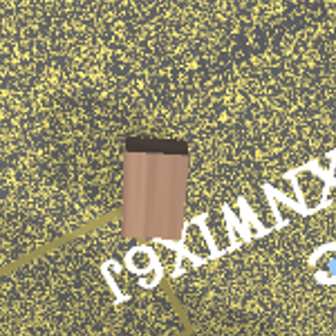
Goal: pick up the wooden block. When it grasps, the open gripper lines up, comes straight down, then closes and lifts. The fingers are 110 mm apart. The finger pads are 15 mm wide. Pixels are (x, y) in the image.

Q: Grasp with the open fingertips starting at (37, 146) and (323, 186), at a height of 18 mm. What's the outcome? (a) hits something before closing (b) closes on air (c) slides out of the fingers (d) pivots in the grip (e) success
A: e
